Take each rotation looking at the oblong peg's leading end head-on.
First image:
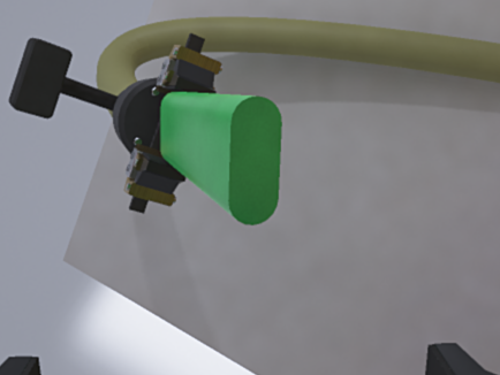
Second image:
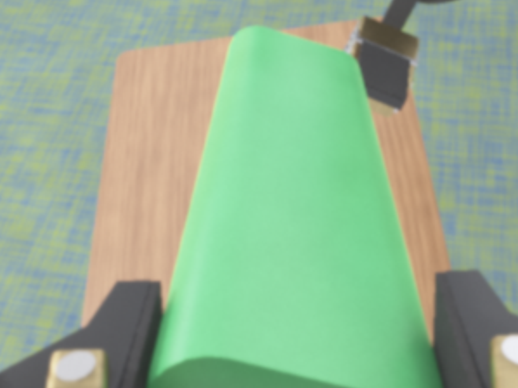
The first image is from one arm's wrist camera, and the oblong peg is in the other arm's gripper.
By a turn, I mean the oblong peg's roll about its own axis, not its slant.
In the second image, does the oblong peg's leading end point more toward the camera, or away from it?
Away

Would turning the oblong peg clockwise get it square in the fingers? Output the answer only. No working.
Yes

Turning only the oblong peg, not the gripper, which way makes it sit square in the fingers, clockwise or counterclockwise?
Clockwise
